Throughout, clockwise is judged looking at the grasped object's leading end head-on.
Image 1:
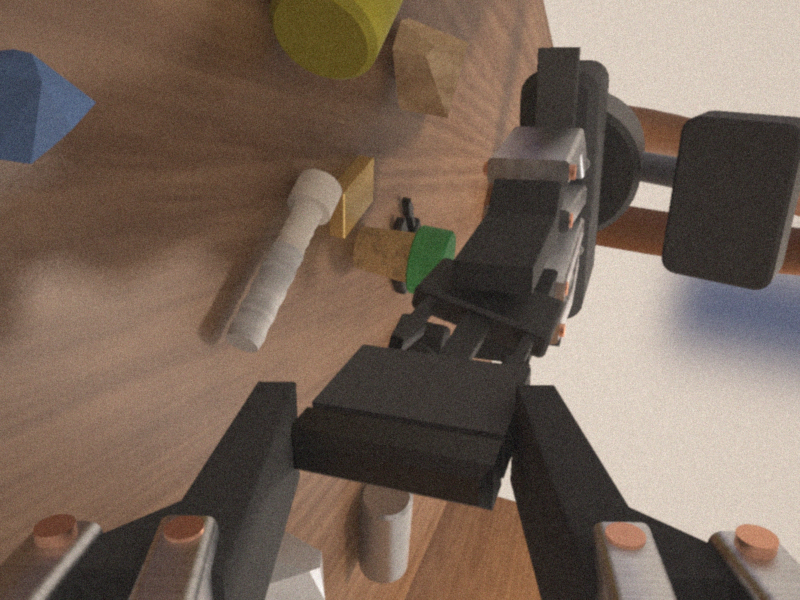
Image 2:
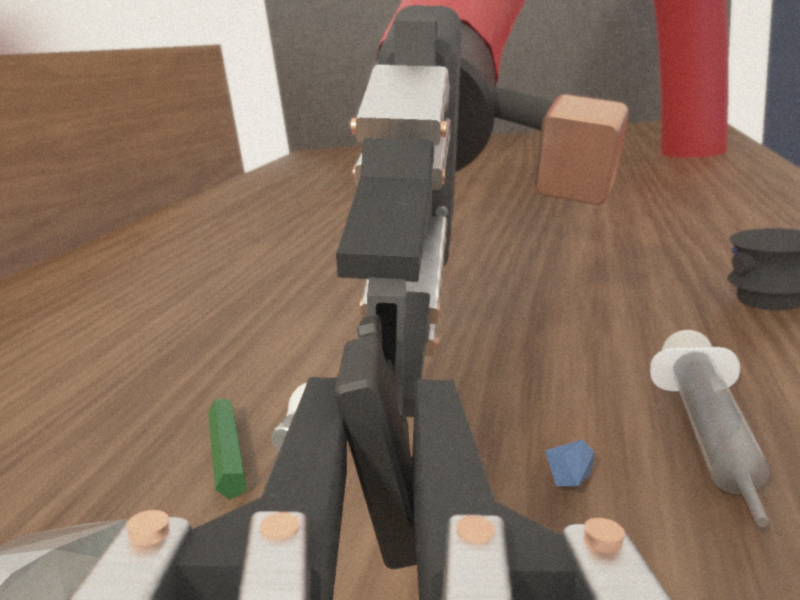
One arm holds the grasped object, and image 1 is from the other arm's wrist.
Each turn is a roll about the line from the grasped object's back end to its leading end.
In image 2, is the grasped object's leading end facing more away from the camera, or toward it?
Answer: away

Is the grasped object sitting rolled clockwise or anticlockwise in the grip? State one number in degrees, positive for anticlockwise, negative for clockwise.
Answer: -16

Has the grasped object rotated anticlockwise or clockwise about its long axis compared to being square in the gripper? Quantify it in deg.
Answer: 16 deg clockwise
